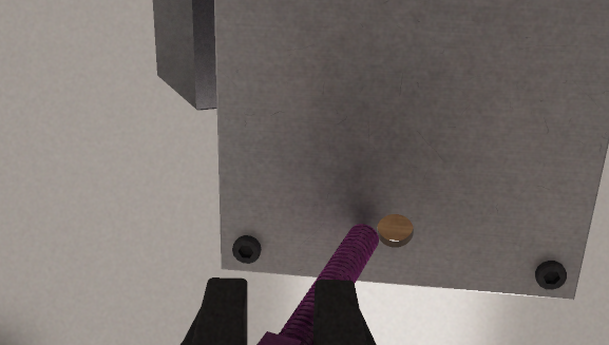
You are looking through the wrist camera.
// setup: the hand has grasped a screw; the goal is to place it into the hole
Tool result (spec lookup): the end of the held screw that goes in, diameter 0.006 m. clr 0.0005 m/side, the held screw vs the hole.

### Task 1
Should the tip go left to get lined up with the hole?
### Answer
no
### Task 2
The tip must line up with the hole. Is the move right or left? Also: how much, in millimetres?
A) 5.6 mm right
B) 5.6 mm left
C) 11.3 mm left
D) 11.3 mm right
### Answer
A
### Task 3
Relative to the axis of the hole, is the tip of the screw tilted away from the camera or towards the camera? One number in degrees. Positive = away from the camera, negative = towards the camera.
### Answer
-8.0
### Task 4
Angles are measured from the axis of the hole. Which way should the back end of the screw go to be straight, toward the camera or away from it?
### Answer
Toward the camera, by 8.0°.
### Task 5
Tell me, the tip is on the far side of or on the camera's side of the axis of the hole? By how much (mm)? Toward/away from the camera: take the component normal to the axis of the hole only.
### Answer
0.1 mm to the camera's side
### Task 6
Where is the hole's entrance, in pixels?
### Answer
x=395, y=230
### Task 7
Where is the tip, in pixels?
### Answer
x=364, y=236
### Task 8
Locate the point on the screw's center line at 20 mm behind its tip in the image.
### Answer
x=323, y=300
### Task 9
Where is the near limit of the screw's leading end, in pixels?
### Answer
x=364, y=223
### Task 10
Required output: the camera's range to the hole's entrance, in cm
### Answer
13.0 cm
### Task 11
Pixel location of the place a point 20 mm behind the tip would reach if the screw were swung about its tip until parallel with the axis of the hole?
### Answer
x=358, y=291
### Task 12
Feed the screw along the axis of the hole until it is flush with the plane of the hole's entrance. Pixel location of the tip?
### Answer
x=365, y=228
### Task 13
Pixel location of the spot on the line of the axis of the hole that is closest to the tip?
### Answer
x=394, y=239
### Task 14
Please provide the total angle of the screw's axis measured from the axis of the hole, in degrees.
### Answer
17.7
